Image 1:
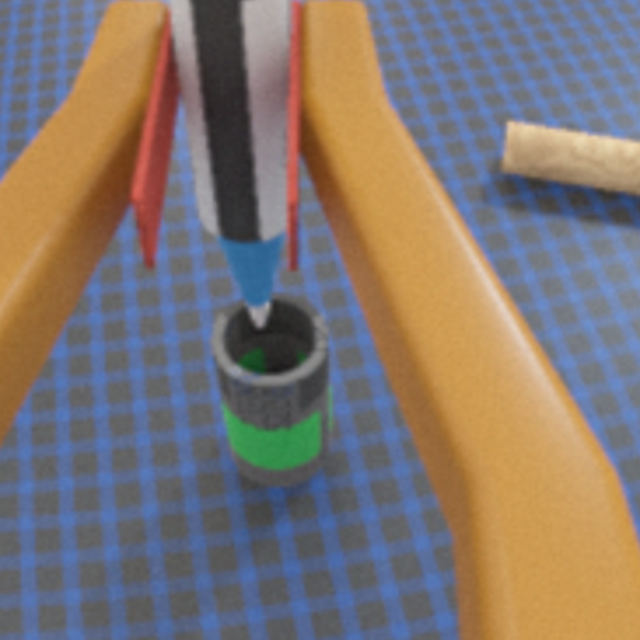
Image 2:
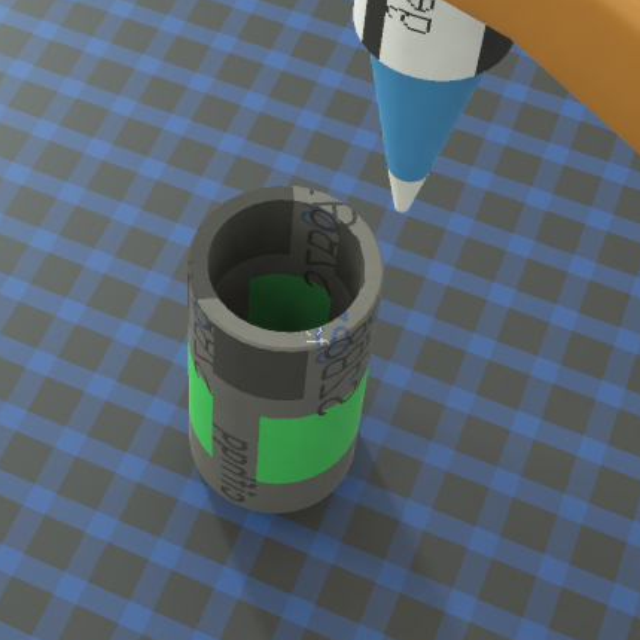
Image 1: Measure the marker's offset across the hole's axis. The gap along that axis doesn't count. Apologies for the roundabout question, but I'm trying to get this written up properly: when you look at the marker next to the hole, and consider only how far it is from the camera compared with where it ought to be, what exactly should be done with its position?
Move it farther from the camera

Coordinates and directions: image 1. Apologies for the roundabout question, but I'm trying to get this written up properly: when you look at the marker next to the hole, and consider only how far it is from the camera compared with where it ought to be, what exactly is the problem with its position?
It's too close to the camera

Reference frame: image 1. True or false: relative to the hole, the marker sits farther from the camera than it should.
False

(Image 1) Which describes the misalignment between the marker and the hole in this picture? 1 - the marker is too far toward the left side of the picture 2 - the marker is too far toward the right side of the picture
1

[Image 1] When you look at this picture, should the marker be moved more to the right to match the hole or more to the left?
right

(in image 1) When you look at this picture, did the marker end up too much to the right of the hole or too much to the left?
left
